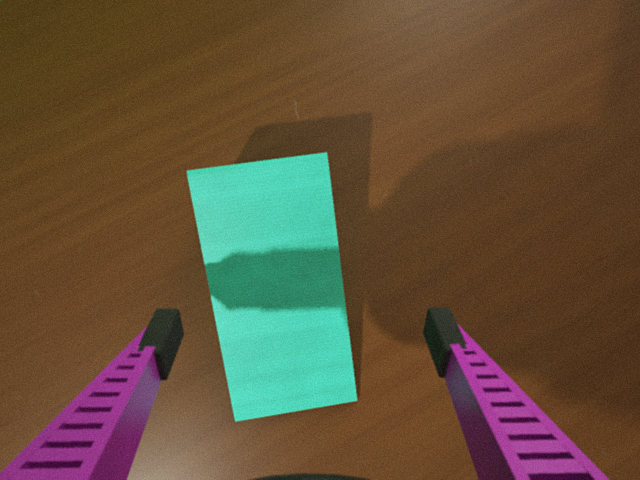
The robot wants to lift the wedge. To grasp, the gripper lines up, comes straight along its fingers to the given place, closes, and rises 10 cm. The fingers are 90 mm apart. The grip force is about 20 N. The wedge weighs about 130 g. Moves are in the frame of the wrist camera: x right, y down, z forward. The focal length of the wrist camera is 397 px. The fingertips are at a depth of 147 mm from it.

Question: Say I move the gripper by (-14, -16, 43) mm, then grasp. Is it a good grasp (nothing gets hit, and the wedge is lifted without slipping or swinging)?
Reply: Yes.
